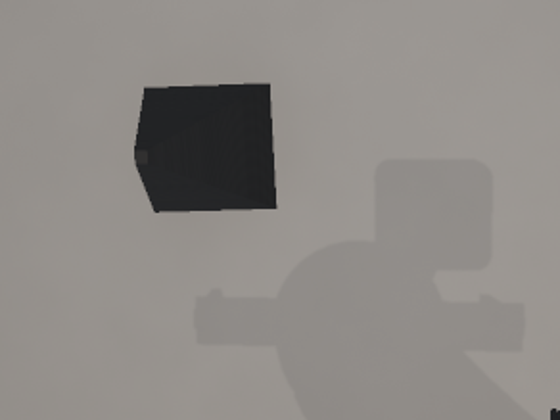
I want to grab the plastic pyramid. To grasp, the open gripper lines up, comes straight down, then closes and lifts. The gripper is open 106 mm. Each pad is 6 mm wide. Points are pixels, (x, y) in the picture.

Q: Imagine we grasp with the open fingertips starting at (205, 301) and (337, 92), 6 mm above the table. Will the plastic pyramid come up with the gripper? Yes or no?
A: No
